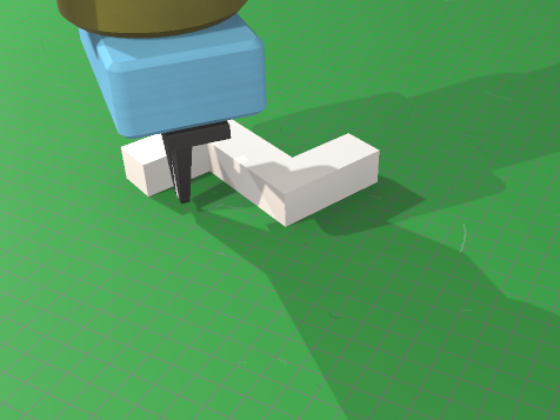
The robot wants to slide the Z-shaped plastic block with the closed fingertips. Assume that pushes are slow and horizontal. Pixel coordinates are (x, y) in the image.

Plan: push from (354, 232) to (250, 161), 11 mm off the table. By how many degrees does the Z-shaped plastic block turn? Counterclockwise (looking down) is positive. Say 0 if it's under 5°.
0

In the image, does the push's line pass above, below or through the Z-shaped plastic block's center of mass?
Through it

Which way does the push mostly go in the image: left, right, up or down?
left
